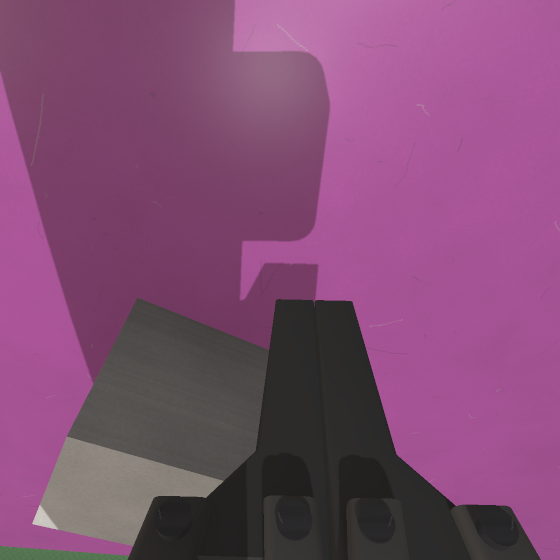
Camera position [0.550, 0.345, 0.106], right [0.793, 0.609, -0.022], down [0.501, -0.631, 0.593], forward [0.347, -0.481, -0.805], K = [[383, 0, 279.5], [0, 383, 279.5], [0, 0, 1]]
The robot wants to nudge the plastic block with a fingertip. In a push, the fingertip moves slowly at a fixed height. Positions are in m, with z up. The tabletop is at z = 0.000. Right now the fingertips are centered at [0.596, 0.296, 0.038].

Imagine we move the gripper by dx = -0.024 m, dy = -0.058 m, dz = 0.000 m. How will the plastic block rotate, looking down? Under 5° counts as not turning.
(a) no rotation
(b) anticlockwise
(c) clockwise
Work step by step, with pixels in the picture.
The push goes from [311, 336] to [122, 409].
In the picture, it goes mostly left.
The center of mass is at [163, 429]. Projected to the push's height, it's at [155, 457].
The push's line passes above the center of mass.
Pushing left, above the center of mass, turns it counterclockwise.
Answer: b

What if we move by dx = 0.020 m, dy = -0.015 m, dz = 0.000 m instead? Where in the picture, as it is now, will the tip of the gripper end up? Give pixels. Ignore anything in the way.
[331, 398]

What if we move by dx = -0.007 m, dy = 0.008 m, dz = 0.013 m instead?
[311, 343]

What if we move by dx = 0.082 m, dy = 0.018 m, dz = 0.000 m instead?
[559, 426]

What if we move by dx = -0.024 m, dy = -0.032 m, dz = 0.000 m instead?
[163, 363]

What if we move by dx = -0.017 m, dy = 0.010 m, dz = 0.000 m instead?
[280, 274]

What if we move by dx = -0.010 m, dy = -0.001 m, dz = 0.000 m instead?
[275, 320]
